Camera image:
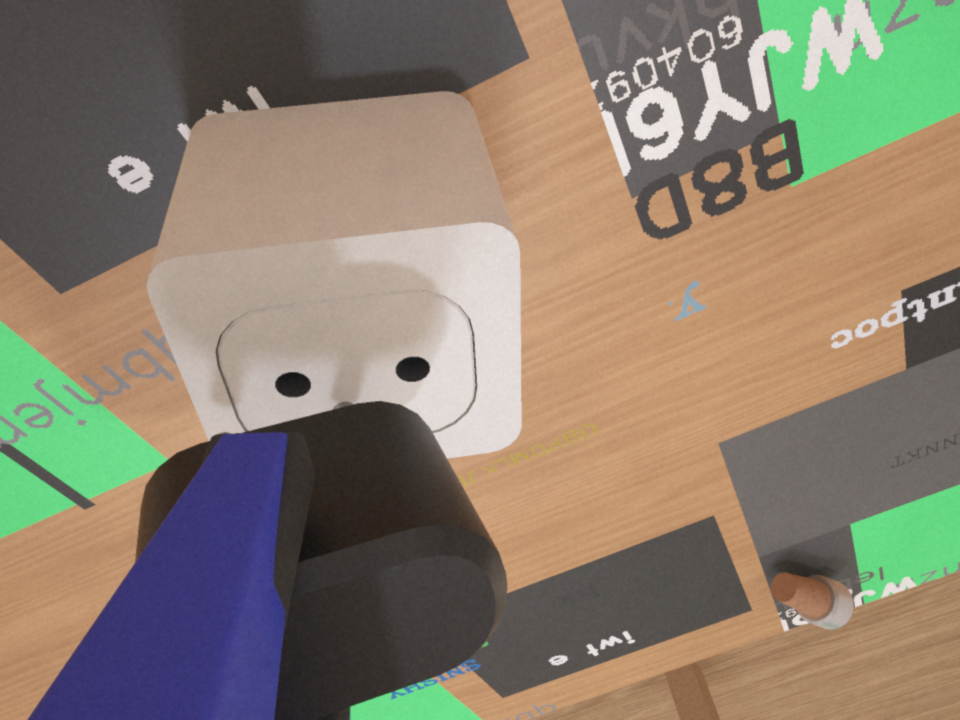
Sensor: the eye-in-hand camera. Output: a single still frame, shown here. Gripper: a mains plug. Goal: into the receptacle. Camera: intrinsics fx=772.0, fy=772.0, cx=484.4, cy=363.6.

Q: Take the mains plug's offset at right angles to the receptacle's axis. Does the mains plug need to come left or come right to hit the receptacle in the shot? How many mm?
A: Right, 11 mm
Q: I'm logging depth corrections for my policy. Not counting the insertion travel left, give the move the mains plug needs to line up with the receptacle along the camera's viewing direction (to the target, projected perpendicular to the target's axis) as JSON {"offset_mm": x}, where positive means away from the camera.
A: {"offset_mm": -8}
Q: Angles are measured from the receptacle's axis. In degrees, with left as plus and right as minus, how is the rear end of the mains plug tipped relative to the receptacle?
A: -8°
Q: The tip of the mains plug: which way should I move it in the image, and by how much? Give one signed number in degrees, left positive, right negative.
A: -8°
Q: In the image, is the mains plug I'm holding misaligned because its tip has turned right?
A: No
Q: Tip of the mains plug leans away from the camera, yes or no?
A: Yes
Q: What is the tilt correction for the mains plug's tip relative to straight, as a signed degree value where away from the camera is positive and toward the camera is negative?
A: -18°
